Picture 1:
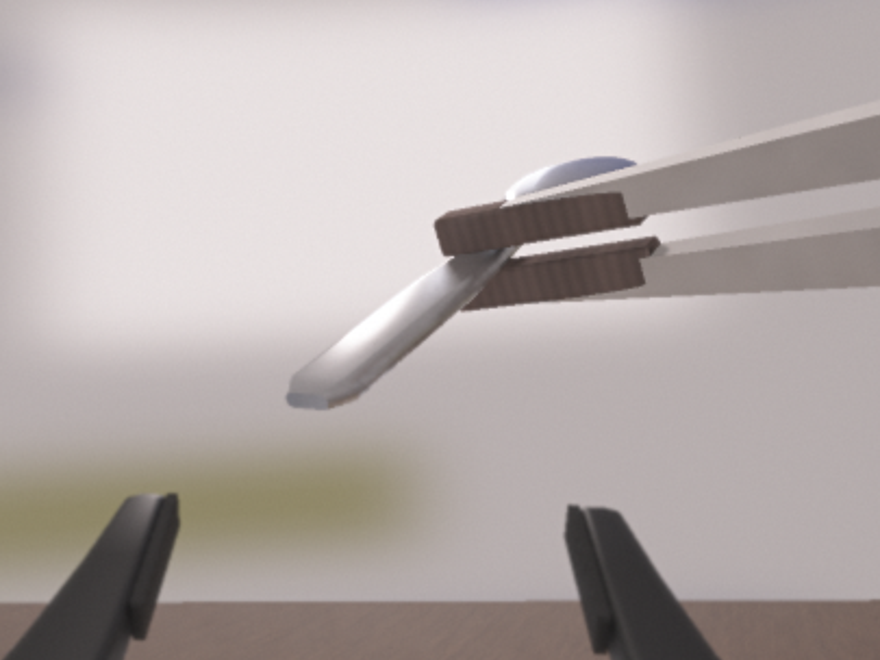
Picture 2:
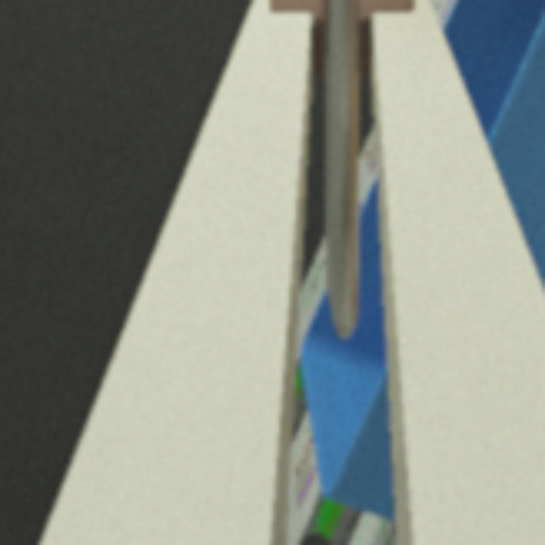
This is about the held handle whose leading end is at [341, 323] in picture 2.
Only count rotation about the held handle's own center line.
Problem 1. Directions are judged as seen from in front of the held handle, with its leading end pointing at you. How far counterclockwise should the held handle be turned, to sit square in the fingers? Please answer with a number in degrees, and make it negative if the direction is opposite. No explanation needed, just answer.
+9

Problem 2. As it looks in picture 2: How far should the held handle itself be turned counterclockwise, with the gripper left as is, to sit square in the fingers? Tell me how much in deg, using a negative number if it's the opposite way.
-9
